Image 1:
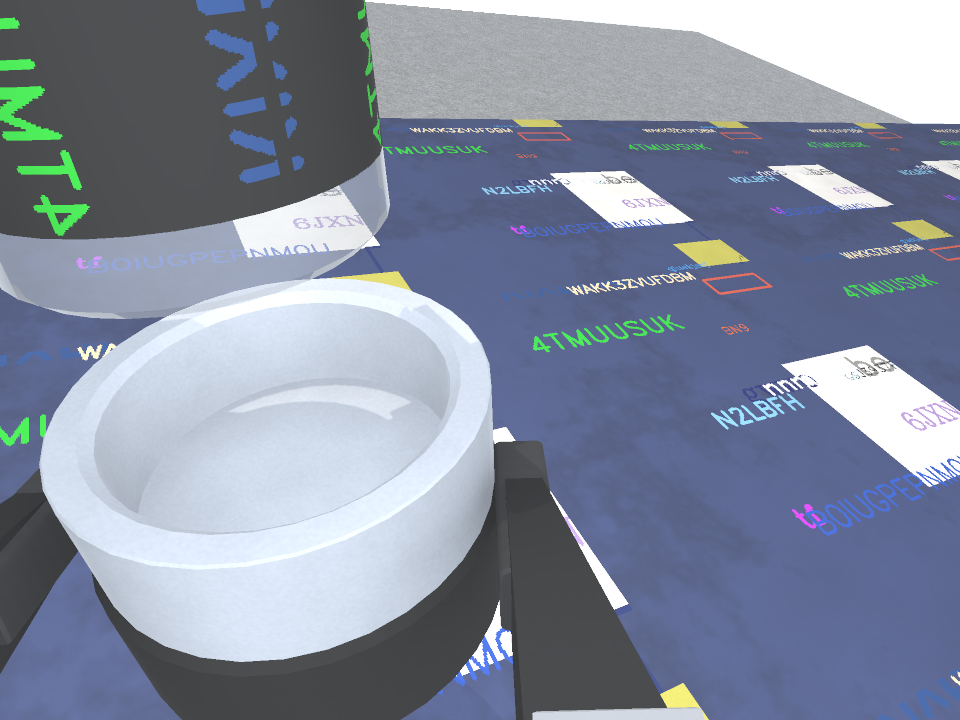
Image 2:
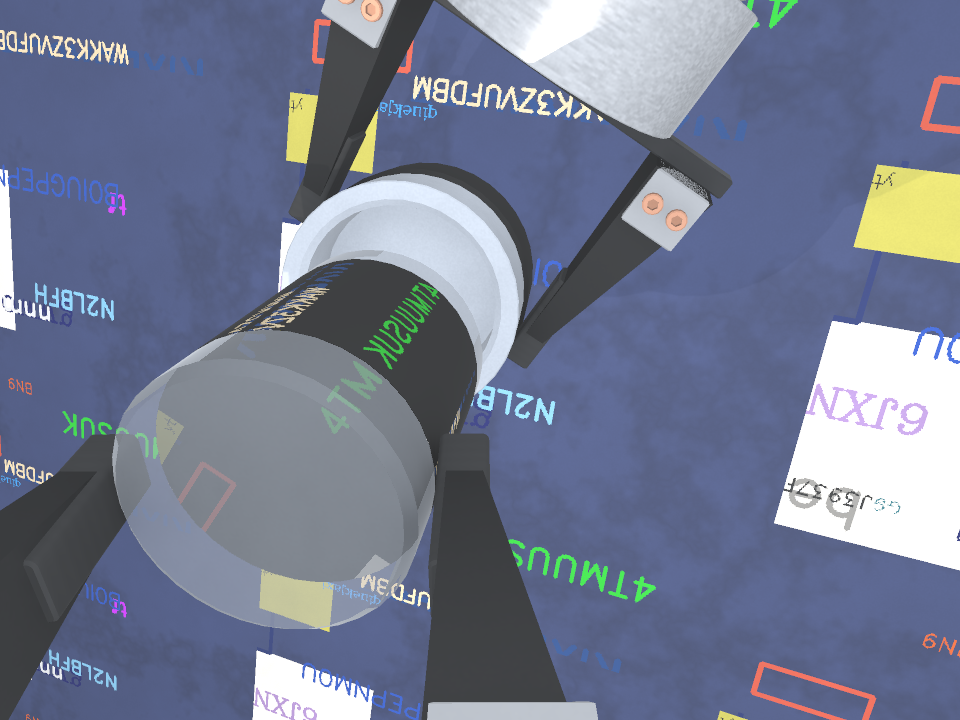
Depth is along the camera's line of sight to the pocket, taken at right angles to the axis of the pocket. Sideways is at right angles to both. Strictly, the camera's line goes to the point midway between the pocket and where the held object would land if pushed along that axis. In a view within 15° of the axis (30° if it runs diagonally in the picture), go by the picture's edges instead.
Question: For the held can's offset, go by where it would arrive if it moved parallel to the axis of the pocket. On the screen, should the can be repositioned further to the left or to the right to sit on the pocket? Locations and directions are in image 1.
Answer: It should be repositioned further to the right.

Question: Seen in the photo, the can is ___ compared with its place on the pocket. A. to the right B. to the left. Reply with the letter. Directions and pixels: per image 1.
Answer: B

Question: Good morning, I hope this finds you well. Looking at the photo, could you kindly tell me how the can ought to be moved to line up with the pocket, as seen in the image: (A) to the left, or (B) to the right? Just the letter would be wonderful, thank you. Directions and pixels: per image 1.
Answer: B

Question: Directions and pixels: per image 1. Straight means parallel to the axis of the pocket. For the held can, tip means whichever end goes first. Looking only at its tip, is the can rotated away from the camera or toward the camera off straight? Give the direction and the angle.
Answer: Toward the camera, 3°

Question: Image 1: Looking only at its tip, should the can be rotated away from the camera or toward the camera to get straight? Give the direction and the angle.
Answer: Away from the camera, 3°

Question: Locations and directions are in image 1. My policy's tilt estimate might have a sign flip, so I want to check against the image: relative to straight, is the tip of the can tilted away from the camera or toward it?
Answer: The tip is tilted toward the camera.

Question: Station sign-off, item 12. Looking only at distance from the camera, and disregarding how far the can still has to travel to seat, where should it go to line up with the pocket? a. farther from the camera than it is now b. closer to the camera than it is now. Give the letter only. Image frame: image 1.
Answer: b

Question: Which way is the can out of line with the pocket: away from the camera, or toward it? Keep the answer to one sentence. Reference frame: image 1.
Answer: It is out of line away from the camera.
